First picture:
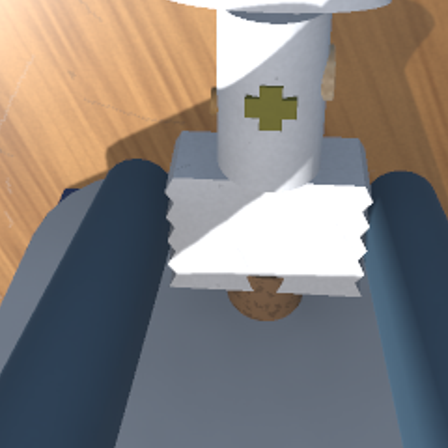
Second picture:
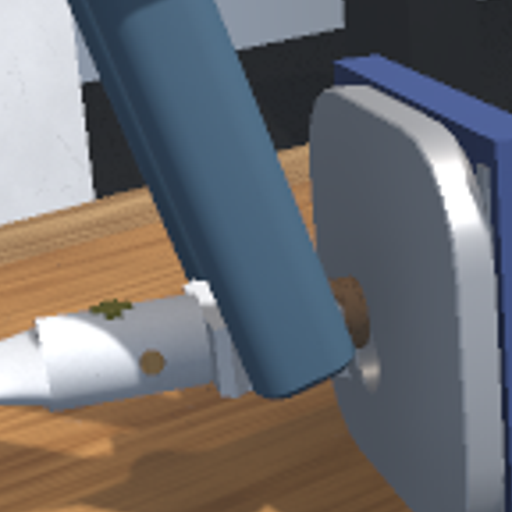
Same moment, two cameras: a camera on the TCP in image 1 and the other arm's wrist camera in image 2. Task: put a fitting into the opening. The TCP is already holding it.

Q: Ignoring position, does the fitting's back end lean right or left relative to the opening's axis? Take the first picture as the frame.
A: right
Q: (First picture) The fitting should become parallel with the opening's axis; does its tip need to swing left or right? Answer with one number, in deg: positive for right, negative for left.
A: 2
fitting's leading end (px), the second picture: (359,311)
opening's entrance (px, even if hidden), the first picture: (273,257)
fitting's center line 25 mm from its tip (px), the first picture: (268,172)
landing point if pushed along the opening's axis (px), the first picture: (264,295)
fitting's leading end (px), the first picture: (264,291)
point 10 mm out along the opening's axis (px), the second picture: (311,363)
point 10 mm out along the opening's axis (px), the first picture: (272,214)
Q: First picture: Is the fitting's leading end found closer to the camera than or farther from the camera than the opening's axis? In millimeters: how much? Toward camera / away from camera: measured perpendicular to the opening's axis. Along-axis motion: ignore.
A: 8.2 mm closer
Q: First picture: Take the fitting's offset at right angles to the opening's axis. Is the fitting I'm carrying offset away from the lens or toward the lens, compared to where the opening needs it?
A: It's offset toward the lens.
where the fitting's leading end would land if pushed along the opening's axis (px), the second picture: (363,310)
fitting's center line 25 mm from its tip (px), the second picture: (218,335)
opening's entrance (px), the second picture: (365,353)
